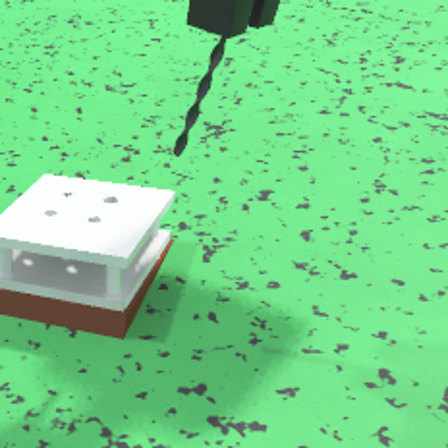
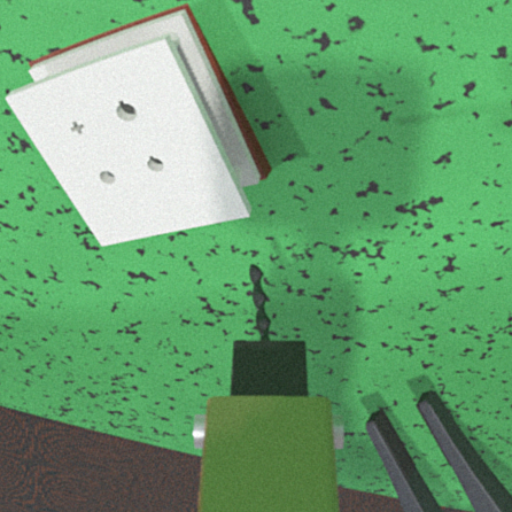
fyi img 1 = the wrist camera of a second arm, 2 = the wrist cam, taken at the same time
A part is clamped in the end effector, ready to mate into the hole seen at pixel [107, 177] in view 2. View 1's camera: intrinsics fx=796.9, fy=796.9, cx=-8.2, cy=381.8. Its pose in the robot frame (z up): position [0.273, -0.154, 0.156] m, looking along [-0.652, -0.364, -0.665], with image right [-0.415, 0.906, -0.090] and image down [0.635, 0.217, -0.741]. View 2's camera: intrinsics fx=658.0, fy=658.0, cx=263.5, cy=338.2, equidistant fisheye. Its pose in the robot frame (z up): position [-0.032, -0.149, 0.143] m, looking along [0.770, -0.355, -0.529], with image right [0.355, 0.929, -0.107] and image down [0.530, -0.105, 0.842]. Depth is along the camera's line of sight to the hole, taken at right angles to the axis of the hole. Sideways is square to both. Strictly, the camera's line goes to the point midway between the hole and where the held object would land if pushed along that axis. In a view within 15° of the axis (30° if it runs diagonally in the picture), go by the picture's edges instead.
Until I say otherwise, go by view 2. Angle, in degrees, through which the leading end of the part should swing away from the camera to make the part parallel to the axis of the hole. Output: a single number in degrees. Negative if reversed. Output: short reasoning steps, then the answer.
Leading end at [255, 267]
20 mm back along its center line: [264, 328]
If it were straight, that would be at [239, 336]
The difference has a component of 13.5 px closer to the camera
At about 3.24 px/mm, that's 13.5 / 3.24 = 4.2 mm
Its back end leans asin(4.2 / 20) = 12° that way, so its leading end points farther from the camera
=> -12

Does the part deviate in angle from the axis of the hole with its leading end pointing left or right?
left

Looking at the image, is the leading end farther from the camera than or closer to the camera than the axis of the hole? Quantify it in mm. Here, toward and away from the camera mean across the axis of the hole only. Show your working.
View 2: leading end at [255, 267], hole at [107, 177]
View 1: leading end at [176, 154], hole at [50, 213]
Let g be the gap along the axis, d the offset away from view 2's camera, and s the offset to the right in view 2
s ≈ 41.6 mm
In view 2 it looks 2.3 mm out along the axis: 0.68 g + 0.73 d - 0.13 s = 2.3
In view 1 it looks 15.3 mm out along the axis: 0.92 g - 0.18 d - 0.35 s = 15.3
Solving: g = 29.2 mm, d = -16.6 mm
=> 16.6 mm closer

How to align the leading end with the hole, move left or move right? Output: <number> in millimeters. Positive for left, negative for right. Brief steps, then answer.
Leading end at [255, 267], hole at [107, 177]
Gap along the axis ≈ 29.2 mm
Pushed straight in, it lands at [274, 188]
Its miss has a component of 159.7 px right
Scale that way ≈ 3.84 px/mm
Offset = 159.7 / 3.84 = 41.6 mm
=> +41.6
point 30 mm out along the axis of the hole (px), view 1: [51, 120]
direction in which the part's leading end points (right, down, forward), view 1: [-0.23, 0.74, 0.63]
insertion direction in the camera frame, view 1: [0.04, 0.82, 0.58]
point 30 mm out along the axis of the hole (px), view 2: [67, 254]
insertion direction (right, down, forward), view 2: [0.15, -0.77, 0.62]
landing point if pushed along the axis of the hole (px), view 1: [166, 252]

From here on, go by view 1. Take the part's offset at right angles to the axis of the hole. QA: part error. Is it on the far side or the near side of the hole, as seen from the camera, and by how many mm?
Near side, 26.6 mm

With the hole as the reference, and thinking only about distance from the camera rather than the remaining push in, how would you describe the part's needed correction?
Further from the camera

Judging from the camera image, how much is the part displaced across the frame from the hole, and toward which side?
36.1 mm toward the right

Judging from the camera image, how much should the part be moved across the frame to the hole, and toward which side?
36.1 mm toward the left
